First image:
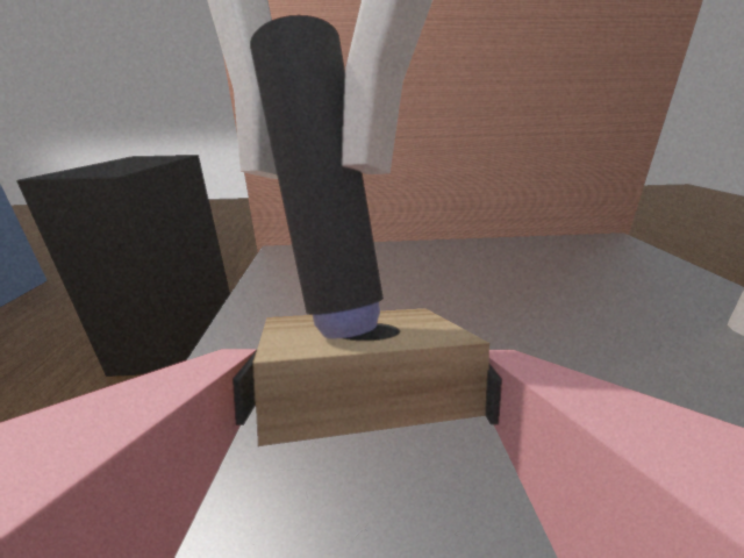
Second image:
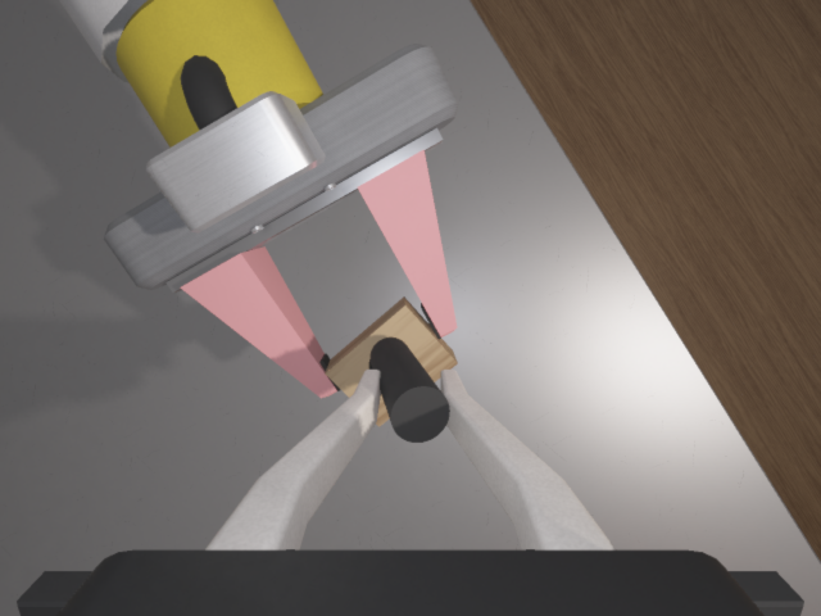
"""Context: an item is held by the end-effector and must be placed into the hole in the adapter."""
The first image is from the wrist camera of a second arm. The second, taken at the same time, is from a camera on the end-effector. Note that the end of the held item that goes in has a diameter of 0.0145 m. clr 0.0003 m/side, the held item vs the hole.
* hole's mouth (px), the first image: (366, 330)
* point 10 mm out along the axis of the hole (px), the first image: (365, 288)
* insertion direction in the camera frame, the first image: [0.01, 0.99, 0.12]
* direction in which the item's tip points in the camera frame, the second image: [-0.21, -0.21, 0.95]
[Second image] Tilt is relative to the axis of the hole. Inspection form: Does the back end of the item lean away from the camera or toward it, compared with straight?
The back end leans 3° toward the camera.
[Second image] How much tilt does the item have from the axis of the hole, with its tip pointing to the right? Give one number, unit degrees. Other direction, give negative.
-10
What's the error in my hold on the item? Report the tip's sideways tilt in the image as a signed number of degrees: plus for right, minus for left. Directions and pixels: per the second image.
-10°
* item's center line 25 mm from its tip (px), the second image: (398, 373)
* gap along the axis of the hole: 1.7 mm
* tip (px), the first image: (349, 330)
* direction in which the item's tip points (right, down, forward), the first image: [0.18, 0.98, 0.09]
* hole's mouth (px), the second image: (387, 365)
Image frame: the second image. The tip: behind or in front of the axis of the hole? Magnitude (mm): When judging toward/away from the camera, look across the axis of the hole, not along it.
in front, 6.6 mm
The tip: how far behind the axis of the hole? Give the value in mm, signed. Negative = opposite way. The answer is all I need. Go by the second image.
-6.6
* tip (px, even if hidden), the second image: (387, 352)
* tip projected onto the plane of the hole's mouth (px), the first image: (350, 338)
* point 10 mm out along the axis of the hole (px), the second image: (387, 374)
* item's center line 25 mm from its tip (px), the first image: (328, 215)
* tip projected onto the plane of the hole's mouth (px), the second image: (387, 350)
